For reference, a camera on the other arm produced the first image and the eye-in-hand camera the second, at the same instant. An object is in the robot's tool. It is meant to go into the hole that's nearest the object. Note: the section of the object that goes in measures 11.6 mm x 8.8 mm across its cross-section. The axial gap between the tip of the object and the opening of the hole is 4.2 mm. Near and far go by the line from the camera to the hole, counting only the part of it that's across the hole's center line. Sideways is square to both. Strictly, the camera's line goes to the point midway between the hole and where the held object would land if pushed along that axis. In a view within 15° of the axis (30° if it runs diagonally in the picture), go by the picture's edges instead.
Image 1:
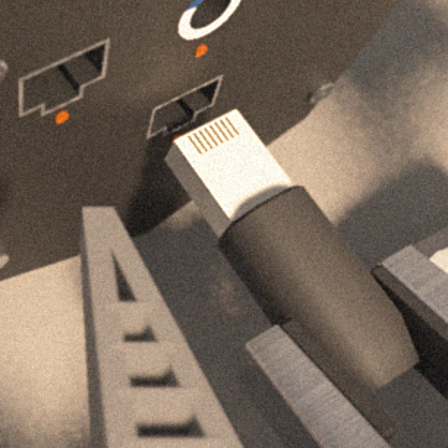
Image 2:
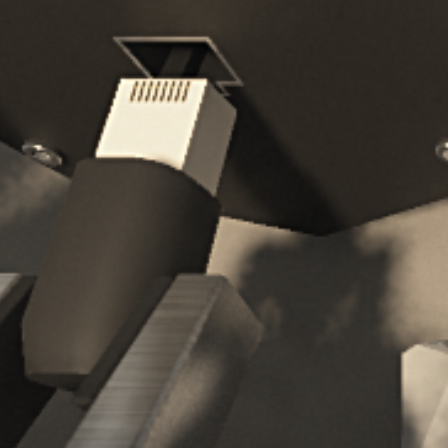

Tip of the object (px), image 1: [199, 133]
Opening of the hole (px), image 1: [184, 106]
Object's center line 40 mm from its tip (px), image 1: [367, 364]
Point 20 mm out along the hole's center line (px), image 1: [266, 205]
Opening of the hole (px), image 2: [180, 61]
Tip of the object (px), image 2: [181, 94]
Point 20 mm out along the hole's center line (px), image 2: [126, 170]
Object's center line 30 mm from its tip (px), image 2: [123, 288]
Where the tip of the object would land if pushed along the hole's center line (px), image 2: [191, 73]
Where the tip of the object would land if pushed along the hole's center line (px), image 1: [183, 114]
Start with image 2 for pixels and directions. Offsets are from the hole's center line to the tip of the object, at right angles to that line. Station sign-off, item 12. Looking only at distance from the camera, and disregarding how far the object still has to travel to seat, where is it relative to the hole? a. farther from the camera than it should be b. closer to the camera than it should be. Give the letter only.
a
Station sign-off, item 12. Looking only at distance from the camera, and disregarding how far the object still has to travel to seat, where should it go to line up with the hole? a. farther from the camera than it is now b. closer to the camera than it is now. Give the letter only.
b
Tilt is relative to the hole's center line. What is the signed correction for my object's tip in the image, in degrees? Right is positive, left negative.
6°
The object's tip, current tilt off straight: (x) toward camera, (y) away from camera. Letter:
x
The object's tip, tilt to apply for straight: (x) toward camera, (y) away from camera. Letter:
y
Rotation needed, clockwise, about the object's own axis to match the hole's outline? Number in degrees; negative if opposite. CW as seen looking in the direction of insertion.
-1
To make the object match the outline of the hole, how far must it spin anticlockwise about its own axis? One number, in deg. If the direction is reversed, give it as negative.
1
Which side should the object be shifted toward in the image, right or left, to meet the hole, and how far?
Left, 2 mm
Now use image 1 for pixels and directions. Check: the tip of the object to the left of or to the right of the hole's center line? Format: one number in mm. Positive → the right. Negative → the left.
-1
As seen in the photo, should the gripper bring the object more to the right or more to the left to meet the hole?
It should bring it more to the right.
